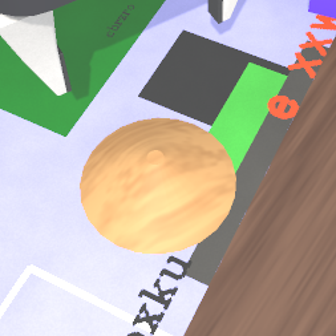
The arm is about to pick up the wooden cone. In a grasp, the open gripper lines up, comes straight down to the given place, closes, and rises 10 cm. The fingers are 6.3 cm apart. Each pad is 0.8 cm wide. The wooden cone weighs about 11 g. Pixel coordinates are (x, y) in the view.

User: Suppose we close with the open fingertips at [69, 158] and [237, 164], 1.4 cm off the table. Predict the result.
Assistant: It slips out of the fingers as they lift.
